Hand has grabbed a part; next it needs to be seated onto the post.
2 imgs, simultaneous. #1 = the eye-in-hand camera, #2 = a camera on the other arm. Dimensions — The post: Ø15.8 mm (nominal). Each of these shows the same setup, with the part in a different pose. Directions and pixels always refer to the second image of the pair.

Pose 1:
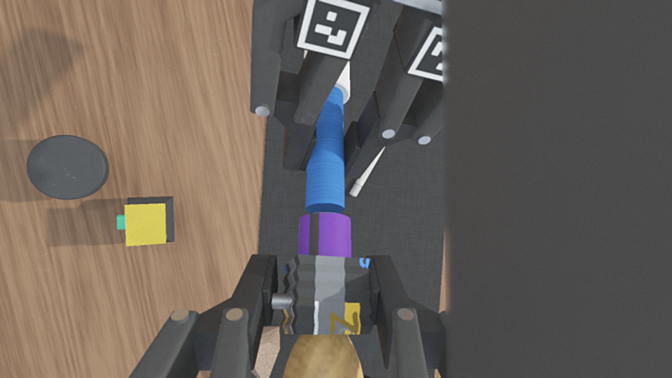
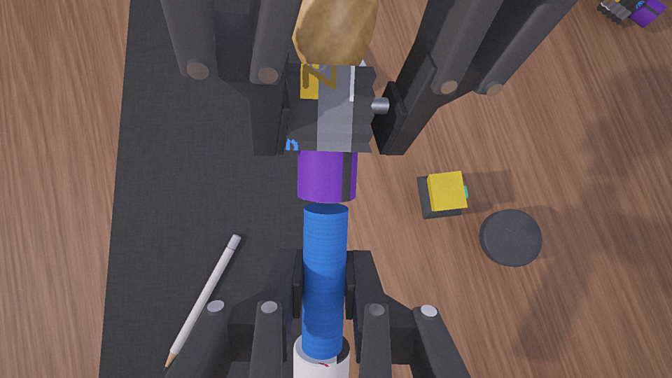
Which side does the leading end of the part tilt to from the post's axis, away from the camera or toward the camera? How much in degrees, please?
0°
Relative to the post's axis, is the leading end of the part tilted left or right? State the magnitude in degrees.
0°
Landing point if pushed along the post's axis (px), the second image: (326, 207)

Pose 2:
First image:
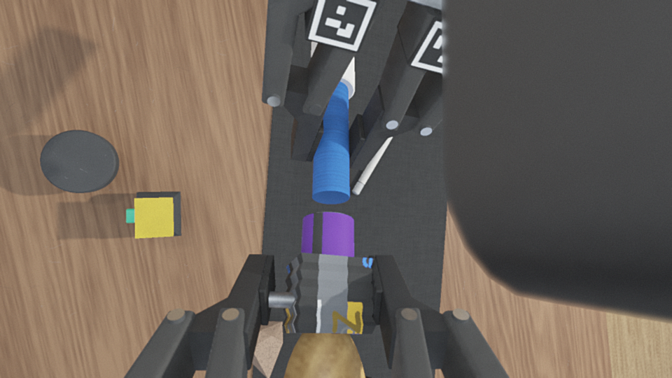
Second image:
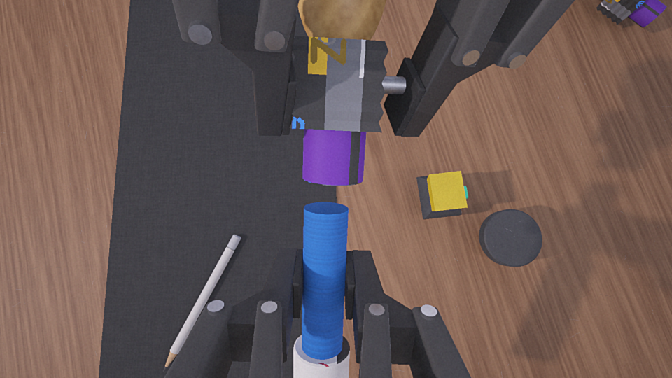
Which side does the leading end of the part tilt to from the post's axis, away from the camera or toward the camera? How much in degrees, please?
Away, 1°
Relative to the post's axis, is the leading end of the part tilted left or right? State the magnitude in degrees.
Left, 1°
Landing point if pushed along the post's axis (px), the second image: (331, 210)

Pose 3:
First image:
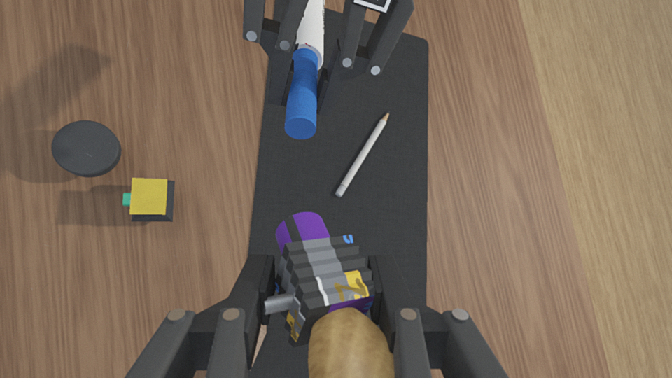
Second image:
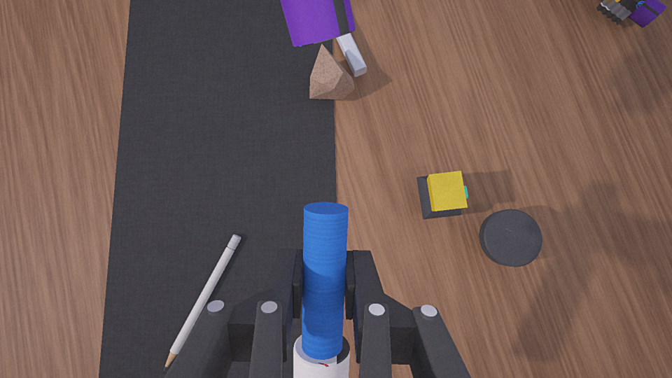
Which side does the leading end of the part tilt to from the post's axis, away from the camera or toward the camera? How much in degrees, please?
Away, 16°
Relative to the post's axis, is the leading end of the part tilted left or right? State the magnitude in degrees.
Right, 16°
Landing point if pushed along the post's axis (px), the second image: (319, 207)
